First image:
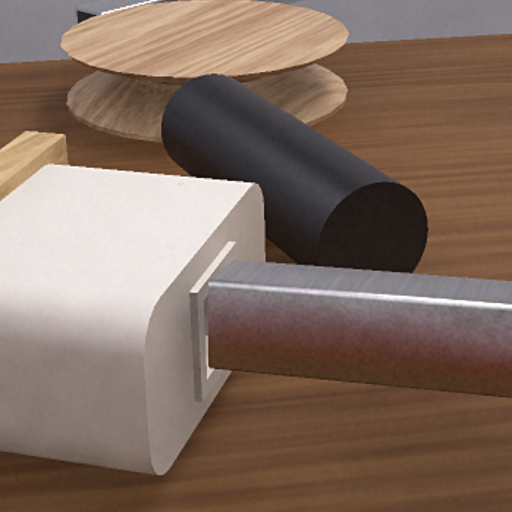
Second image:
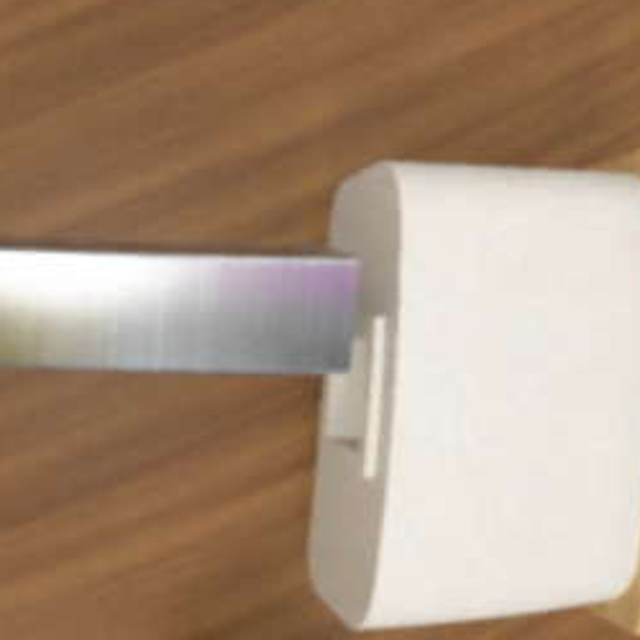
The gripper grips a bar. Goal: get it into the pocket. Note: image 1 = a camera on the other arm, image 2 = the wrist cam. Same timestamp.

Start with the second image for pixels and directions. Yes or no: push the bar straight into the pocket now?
No. Twist the bar 11 deg anticlockwise, as seen from its tail end. Shift the bar 11.6 mm toward the bottom of the picture and 8.5 mm away from the viewer. Then guide it straight in.

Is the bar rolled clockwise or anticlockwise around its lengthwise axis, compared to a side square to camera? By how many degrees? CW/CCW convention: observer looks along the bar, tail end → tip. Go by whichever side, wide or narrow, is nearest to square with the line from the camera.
Clockwise, 10 deg
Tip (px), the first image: [222, 312]
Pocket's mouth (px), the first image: [219, 320]
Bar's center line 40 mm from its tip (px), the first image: [464, 334]
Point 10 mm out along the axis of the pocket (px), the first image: [273, 327]
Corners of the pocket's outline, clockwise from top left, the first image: [231, 263], [234, 338], [207, 379], [203, 301]
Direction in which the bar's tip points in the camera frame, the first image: [-0.97, -0.08, 0.24]
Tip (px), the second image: [336, 306]
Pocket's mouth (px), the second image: [345, 391]
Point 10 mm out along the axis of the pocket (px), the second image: [279, 391]
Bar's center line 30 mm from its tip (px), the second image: [113, 302]
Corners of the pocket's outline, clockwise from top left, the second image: [333, 337], [366, 339], [359, 452], [326, 437]
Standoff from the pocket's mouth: 4.8 mm
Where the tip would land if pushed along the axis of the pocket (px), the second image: [369, 307]
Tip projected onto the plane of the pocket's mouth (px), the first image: [195, 309]

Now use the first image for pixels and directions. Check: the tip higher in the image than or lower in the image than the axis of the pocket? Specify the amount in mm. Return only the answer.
Higher, 1.4 mm

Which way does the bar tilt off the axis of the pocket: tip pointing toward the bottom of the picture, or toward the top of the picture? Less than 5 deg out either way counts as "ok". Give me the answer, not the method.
ok
